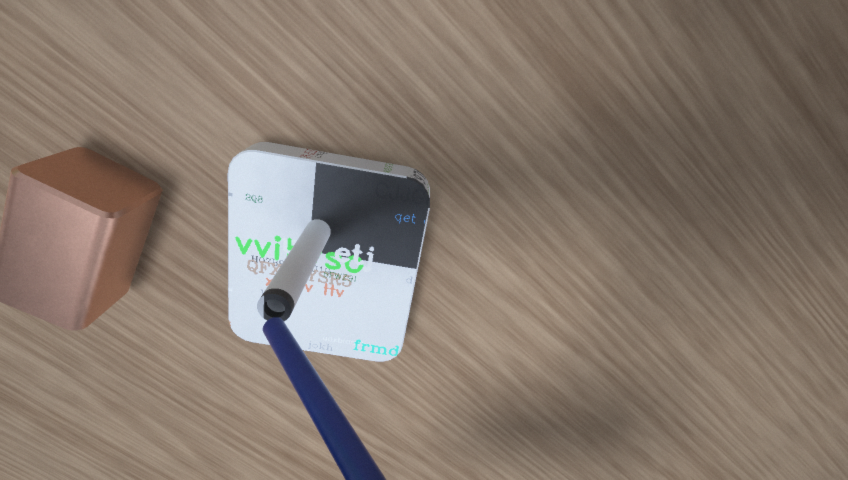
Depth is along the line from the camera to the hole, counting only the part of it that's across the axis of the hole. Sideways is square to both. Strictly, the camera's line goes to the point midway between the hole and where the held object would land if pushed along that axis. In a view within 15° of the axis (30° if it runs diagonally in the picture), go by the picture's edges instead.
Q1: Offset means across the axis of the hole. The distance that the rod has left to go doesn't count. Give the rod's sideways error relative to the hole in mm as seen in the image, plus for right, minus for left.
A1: +2 mm
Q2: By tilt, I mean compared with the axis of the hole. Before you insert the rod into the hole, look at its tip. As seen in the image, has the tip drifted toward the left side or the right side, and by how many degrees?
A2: The left side, 30 degrees
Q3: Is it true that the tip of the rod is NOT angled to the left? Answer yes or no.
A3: no
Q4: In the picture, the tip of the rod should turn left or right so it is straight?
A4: right
